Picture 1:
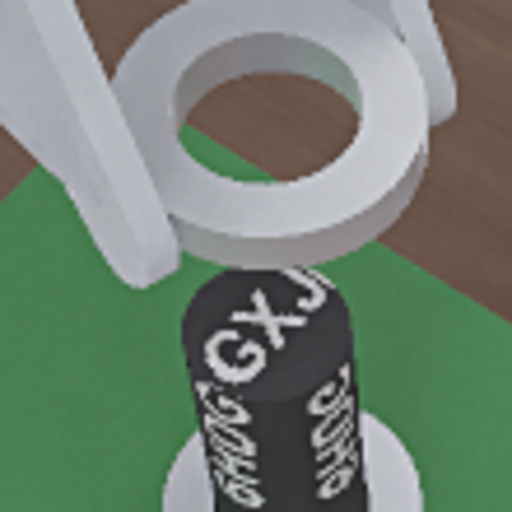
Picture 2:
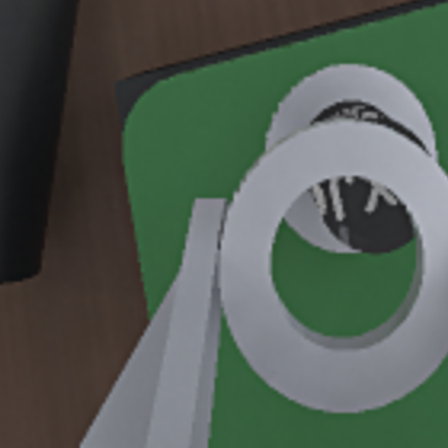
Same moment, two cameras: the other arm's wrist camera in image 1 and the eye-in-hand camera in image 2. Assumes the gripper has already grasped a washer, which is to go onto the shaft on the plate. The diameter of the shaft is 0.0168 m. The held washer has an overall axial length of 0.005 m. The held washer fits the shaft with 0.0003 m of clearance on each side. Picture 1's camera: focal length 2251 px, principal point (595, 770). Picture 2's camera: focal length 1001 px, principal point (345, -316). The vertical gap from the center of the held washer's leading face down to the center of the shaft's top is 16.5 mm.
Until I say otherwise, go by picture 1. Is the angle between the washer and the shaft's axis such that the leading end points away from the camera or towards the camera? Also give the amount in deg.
0.0°
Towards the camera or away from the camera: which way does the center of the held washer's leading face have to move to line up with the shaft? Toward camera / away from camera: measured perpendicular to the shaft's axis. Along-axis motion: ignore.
towards
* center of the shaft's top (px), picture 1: (265, 317)
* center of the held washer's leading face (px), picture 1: (272, 144)
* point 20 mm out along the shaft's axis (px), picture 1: (245, 186)
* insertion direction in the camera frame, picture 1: [-0.05, 0.41, 0.91]
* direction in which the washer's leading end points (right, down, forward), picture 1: [-0.05, 0.41, 0.91]
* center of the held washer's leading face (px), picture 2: (343, 251)
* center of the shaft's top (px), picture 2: (377, 186)
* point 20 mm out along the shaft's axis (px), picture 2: (399, 211)
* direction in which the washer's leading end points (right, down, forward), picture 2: [-0.10, 0.33, 0.94]
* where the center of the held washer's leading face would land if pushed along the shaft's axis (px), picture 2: (331, 226)
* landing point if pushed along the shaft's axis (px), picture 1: (286, 254)
